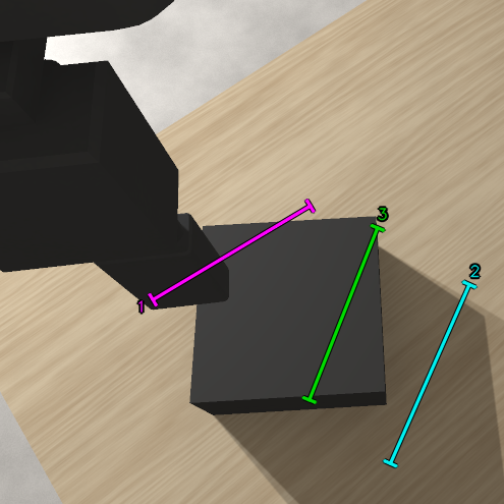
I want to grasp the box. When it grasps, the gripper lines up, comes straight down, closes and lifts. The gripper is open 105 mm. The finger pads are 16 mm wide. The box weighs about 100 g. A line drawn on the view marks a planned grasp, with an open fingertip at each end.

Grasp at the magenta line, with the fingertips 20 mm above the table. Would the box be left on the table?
Yes
